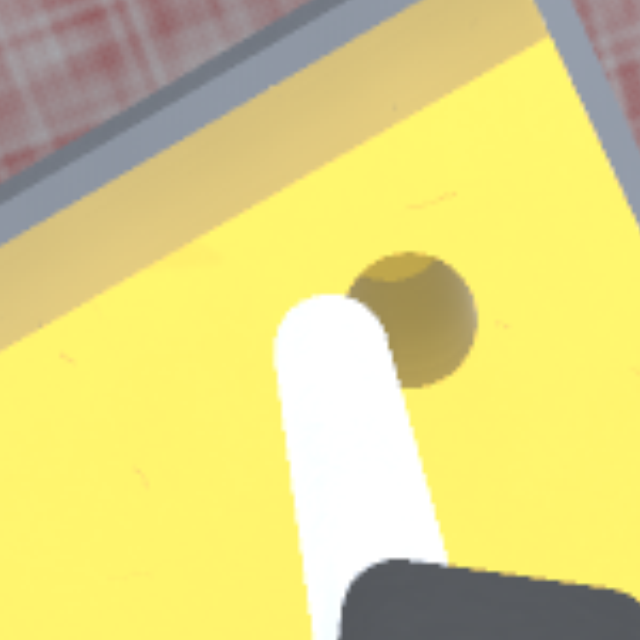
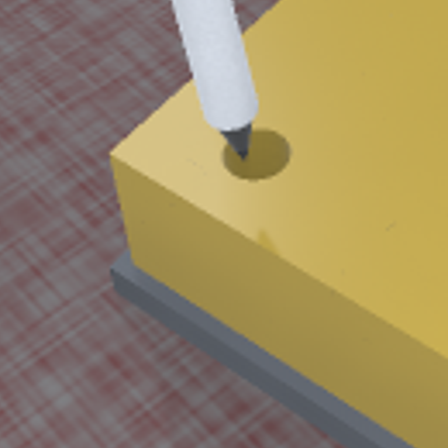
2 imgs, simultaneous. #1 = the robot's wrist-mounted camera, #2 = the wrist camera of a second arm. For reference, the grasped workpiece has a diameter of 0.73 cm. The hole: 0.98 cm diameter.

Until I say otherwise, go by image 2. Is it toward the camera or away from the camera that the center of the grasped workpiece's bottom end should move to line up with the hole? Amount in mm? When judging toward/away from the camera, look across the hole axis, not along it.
away, 7 mm
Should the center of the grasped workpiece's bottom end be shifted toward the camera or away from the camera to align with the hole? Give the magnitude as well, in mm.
away, 7 mm
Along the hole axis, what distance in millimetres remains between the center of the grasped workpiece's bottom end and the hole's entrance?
7 mm
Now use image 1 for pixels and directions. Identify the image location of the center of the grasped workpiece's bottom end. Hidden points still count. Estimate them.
[322, 310]
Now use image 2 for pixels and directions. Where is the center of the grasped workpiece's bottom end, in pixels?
[244, 157]
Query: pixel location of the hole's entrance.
[256, 154]
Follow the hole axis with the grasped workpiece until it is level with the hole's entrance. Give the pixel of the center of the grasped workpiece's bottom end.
[249, 194]
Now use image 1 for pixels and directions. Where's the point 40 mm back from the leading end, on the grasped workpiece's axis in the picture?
[368, 531]
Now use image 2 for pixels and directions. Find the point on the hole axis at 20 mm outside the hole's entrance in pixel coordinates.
[240, 50]
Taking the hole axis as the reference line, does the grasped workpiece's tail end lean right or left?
left
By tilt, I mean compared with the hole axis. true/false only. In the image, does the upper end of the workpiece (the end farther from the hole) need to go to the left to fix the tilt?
false
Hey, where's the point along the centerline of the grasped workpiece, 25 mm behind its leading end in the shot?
[208, 24]
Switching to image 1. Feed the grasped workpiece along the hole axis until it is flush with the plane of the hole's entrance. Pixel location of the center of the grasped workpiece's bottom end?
[317, 272]
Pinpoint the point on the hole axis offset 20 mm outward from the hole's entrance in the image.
[434, 436]
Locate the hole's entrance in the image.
[410, 321]
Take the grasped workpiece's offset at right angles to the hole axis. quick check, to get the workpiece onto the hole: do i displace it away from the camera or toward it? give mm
away from the camera, 4 mm
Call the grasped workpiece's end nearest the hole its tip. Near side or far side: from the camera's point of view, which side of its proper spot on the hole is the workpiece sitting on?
Near side
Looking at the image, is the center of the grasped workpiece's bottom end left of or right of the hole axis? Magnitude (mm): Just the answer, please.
left, 6 mm
